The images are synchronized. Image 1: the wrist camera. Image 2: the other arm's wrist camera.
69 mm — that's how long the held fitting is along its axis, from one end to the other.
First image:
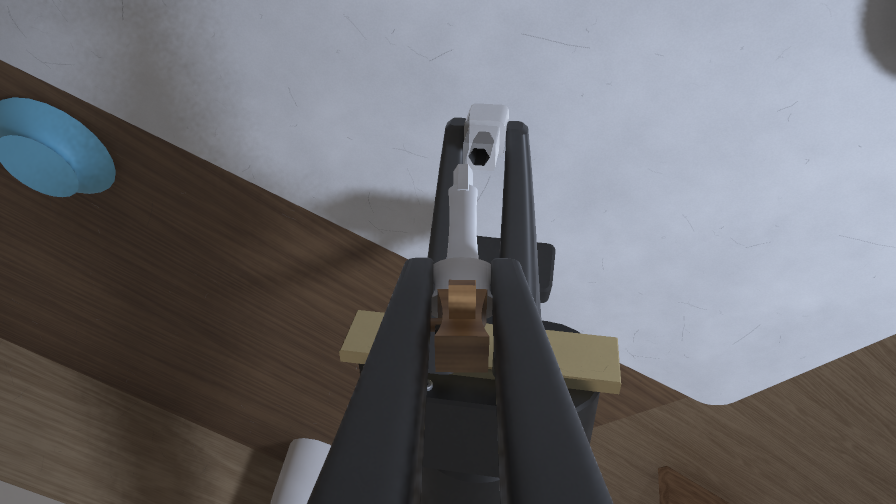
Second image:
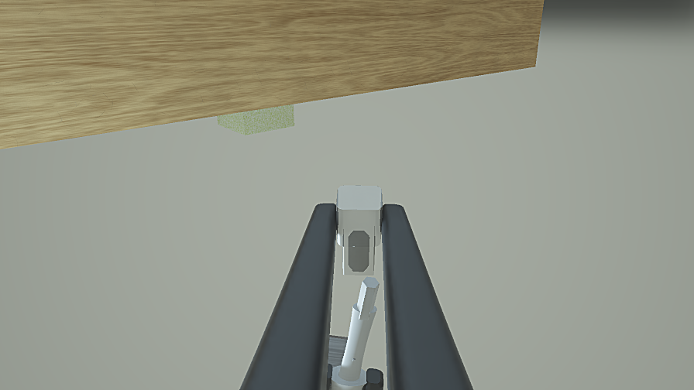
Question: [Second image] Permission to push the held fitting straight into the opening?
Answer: No. Swing the held fitting's tail end 8° right, pivoting on its tip. Shift the held fitting 3.7 mm left and 2.1 mm farther from the camera. Then push it straight in.
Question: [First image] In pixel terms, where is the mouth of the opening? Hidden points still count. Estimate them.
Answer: (479, 157)
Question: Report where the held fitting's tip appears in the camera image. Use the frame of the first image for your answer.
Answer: (463, 170)
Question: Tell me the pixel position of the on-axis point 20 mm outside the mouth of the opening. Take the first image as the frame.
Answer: (468, 193)
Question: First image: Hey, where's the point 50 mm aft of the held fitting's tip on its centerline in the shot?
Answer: (462, 288)
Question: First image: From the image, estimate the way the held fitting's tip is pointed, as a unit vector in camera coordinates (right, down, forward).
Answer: [0.02, -0.58, 0.82]
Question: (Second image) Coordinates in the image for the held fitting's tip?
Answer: (371, 282)
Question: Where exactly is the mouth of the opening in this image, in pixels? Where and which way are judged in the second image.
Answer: (358, 265)
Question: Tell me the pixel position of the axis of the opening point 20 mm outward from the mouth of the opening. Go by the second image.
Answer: (357, 313)
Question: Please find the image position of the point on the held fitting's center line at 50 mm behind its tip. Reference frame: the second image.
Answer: (346, 384)
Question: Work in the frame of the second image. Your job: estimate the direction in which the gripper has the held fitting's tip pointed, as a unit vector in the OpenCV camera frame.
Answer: [0.14, -0.81, -0.57]
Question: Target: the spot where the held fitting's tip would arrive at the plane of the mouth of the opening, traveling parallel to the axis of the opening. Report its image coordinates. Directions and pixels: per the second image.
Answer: (371, 270)
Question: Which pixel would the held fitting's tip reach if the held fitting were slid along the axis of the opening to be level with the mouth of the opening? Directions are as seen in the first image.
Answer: (465, 163)
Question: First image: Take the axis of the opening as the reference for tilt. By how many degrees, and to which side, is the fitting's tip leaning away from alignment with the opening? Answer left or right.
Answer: 8 degrees, left
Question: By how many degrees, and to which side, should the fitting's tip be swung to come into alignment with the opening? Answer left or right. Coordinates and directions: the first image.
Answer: 8 degrees, right
